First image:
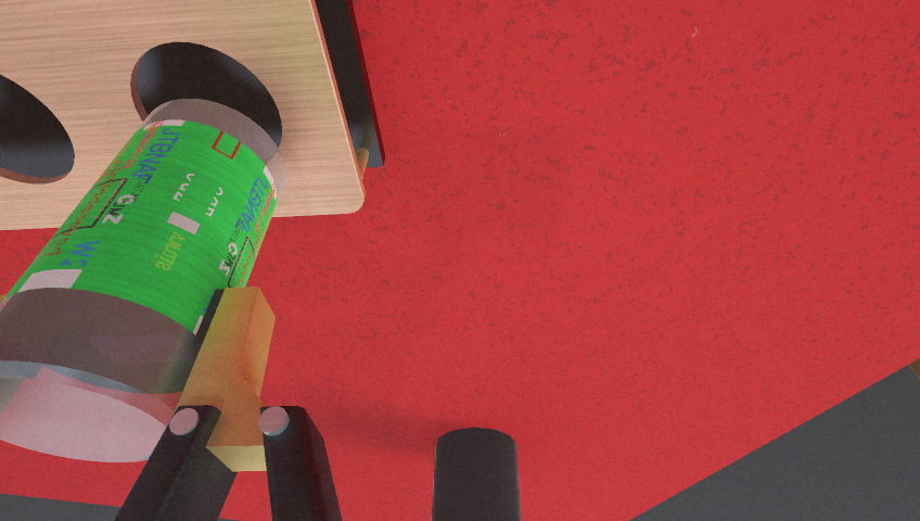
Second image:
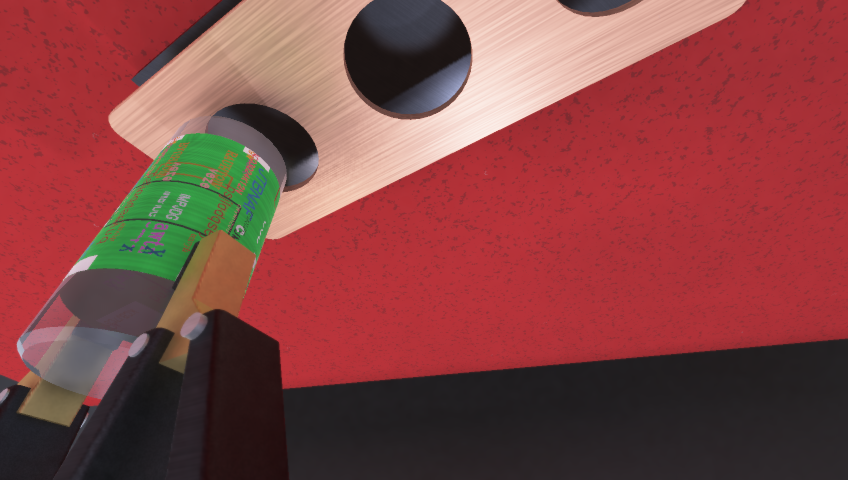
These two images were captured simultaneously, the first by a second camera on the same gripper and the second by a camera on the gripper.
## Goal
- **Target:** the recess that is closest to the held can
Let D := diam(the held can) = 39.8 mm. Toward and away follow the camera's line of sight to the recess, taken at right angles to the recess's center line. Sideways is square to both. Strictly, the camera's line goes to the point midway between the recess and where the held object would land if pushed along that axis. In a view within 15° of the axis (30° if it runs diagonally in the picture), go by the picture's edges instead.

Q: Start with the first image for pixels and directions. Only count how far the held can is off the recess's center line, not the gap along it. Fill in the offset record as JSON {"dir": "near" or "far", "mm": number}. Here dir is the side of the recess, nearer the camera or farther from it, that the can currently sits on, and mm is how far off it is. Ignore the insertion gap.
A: {"dir": "far", "mm": 2.3}
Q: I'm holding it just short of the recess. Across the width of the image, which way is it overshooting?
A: To the right.
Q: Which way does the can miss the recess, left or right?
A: right
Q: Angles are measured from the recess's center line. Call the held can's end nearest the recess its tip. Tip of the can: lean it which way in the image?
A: Right
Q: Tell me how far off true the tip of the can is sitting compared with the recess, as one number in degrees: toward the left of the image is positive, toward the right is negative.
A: 2°
